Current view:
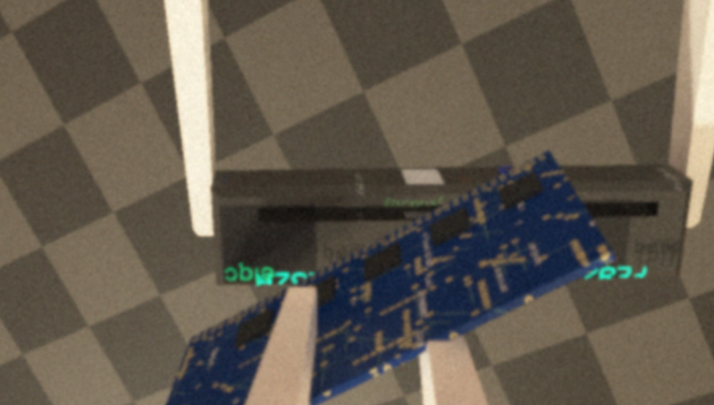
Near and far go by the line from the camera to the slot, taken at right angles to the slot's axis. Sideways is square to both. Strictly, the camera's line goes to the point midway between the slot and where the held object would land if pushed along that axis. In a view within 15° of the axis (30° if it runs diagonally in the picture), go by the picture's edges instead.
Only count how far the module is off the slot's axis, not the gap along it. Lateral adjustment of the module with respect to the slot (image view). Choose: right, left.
Right
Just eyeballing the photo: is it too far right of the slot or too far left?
It's too far left.
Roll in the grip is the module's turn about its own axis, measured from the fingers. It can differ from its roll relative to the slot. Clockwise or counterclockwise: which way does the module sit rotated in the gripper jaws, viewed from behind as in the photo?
Counterclockwise
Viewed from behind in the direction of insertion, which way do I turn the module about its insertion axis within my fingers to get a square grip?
Clockwise
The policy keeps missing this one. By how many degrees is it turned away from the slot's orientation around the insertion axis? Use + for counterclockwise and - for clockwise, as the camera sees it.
30°
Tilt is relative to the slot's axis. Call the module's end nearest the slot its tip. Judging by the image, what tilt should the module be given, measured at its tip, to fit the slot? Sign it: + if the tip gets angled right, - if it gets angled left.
-5°
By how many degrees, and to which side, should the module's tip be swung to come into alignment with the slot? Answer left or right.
5 degrees, left
